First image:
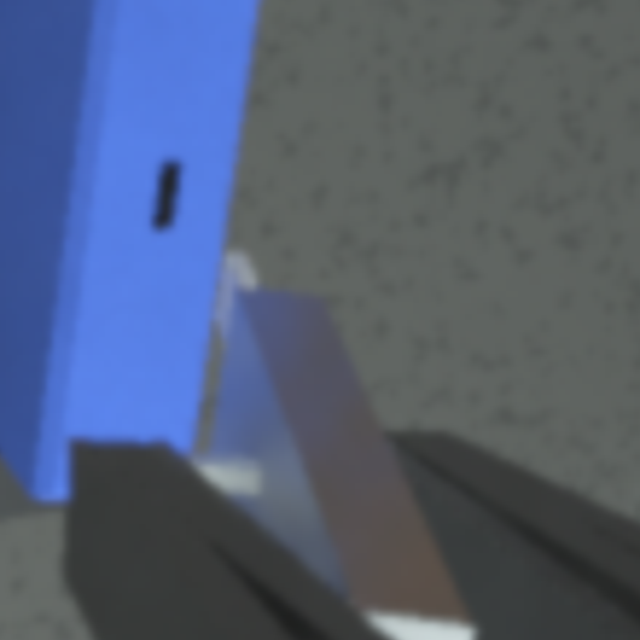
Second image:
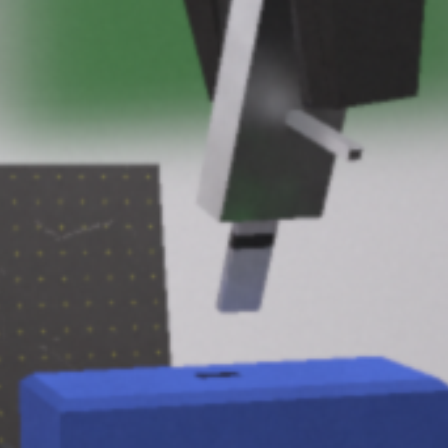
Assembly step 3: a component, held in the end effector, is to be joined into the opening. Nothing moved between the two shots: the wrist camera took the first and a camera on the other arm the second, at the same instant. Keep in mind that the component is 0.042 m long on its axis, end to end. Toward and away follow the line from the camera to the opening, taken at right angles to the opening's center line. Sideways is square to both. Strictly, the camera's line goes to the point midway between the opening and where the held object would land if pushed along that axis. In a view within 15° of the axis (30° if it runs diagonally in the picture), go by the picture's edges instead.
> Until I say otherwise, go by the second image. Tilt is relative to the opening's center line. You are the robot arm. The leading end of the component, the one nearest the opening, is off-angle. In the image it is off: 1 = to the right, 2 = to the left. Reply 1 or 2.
2

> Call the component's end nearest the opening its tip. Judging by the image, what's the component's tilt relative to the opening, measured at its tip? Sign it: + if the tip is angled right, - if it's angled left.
-9°
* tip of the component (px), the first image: (230, 286)
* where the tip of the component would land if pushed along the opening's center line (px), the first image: (179, 237)
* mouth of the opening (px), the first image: (167, 196)
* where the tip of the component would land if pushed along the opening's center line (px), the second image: (236, 370)

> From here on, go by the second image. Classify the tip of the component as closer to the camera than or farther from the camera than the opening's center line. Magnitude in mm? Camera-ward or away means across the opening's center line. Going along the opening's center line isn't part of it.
2.5 mm farther
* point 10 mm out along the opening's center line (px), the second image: (218, 279)
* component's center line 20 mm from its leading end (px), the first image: (295, 459)

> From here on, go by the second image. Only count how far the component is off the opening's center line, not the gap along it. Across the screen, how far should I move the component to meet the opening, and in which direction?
1.8 mm to the left

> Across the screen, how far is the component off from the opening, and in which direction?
1.8 mm to the right
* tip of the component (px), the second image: (237, 309)
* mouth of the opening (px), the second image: (217, 375)

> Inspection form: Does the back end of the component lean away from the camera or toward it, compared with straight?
The back end leans 16° toward the camera.
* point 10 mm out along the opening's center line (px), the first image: (246, 271)
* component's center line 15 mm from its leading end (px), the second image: (264, 178)

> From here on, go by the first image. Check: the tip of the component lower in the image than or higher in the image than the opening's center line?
lower

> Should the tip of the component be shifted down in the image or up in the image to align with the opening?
up
